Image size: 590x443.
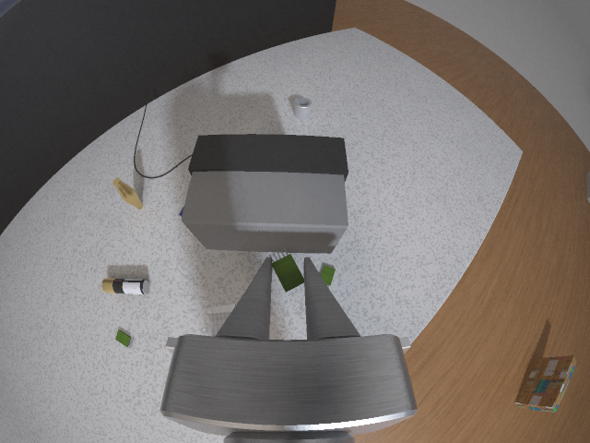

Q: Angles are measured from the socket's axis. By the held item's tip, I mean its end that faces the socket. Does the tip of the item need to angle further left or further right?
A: Further right
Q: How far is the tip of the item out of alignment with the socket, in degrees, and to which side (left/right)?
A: 29 degrees, left
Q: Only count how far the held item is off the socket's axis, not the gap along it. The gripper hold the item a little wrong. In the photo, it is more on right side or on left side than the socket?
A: Right side
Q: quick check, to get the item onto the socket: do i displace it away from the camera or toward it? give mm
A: toward the camera, 20.7 mm
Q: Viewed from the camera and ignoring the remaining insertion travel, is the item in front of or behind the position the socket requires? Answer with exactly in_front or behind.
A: behind
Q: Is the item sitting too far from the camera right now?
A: Yes
